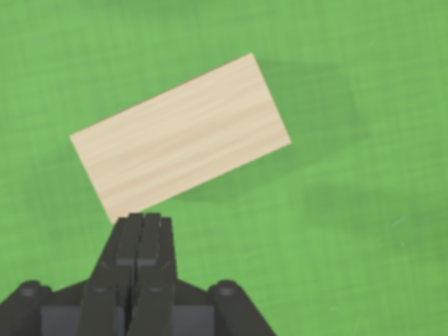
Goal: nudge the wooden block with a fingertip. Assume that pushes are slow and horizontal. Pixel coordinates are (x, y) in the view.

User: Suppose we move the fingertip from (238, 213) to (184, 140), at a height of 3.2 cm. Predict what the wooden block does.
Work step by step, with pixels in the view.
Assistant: In the view, it goes mostly up.
The center of mass is at (180, 132).
The push's line passes through the center of mass.
Pushing up, through the center of mass, slides it with almost no turn.
Answer: It slides along with almost no turn.
